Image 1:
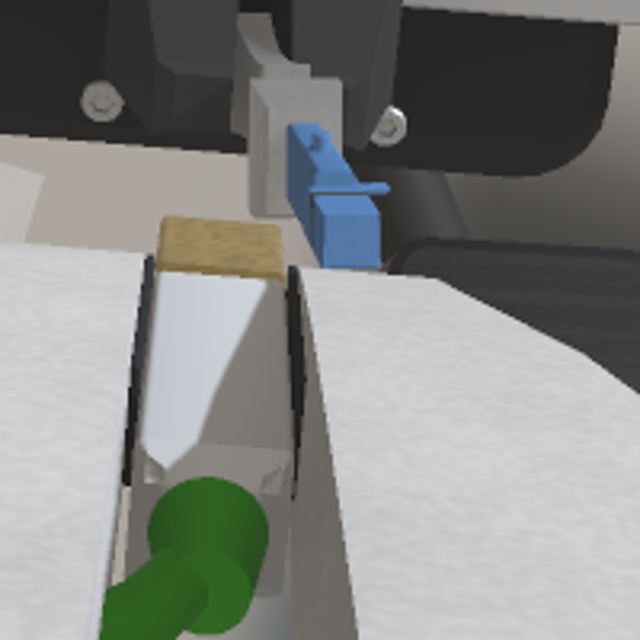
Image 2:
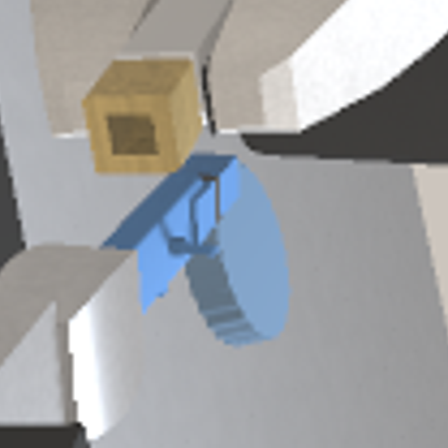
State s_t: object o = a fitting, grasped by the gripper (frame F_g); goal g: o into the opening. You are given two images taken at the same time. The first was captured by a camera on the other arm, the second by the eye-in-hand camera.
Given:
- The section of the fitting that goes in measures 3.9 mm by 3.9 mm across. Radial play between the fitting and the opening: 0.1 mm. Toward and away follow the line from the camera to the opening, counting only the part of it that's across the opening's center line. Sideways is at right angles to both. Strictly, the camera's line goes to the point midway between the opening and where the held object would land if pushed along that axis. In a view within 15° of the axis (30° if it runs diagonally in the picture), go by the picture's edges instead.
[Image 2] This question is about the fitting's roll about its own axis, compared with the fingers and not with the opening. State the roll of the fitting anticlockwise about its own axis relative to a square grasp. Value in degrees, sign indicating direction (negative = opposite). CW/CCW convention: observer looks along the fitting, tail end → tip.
-4

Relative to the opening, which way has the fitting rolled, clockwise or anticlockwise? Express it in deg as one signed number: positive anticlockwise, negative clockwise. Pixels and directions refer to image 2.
-4

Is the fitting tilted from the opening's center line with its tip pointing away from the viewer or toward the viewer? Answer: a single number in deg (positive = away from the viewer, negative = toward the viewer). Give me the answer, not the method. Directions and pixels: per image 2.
1

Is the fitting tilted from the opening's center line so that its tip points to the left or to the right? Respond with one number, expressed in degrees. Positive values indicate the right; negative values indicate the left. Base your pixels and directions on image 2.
7

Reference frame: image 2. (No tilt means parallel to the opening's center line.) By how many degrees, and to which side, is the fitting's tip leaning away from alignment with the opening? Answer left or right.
7 degrees, right
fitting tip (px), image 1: (351, 241)
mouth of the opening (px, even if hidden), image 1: (216, 277)
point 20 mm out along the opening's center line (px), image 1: (219, 186)
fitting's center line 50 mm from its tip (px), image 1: (270, 106)
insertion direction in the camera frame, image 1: [-0.04, 0.20, -0.98]
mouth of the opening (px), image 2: (131, 135)
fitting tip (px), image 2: (217, 173)
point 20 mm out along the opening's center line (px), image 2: (63, 239)
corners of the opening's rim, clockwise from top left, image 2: (105, 115), (150, 114), (158, 155), (113, 156)
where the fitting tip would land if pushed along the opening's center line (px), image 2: (231, 146)
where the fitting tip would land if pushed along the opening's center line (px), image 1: (355, 269)
